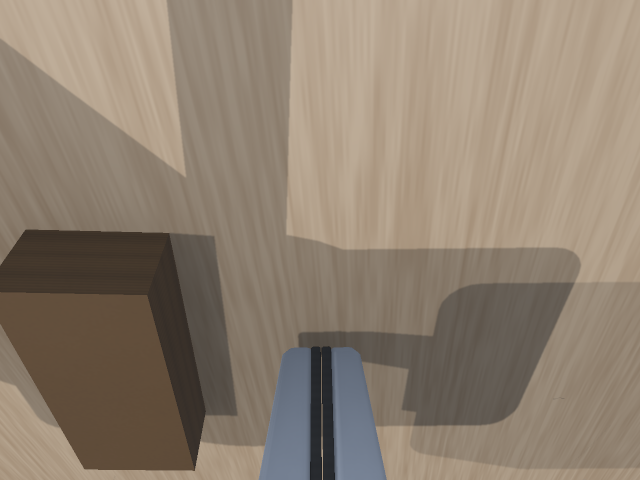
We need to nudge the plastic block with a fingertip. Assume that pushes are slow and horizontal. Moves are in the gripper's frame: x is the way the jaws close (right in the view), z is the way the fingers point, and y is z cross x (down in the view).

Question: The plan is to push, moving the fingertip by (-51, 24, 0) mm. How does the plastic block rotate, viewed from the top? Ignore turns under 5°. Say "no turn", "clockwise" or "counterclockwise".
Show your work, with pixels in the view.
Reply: The push goes from (321, 355) to (114, 417).
In the view, it goes mostly left.
The center of mass is at (121, 366). Projected to the push's height, it's at (126, 352).
The push's line passes below the center of mass.
Pushing left, below the center of mass, turns it clockwise.
Answer: clockwise

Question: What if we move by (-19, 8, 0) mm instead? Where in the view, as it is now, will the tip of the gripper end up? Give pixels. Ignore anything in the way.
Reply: (236, 378)

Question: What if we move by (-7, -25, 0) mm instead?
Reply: (283, 271)

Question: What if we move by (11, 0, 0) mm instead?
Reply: (373, 355)
